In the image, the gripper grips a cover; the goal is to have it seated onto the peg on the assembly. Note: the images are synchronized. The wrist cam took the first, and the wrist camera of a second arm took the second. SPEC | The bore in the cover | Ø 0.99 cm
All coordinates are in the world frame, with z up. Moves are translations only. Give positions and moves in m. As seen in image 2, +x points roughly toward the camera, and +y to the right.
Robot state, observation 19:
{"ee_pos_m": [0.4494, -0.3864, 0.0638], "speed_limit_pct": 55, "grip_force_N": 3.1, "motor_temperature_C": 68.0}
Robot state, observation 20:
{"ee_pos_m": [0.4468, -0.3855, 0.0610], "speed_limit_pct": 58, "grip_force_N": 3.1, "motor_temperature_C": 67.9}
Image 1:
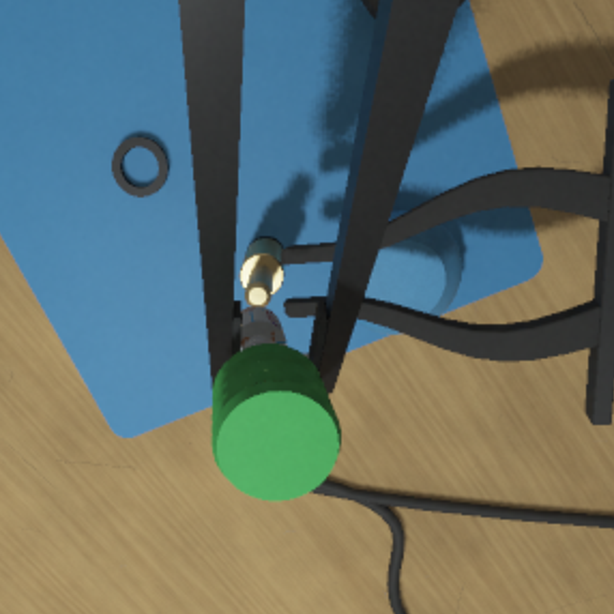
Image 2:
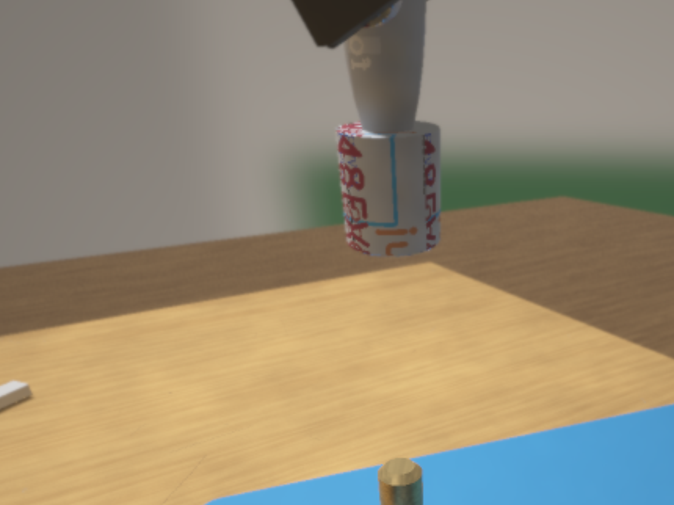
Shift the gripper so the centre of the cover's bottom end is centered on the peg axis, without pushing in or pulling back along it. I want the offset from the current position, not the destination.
[-0.0015, -0.0012, 0.0000]
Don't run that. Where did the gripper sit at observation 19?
[0.4494, -0.3864, 0.0638]
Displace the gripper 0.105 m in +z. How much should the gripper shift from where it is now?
[0.0000, 0.0000, 0.1050]
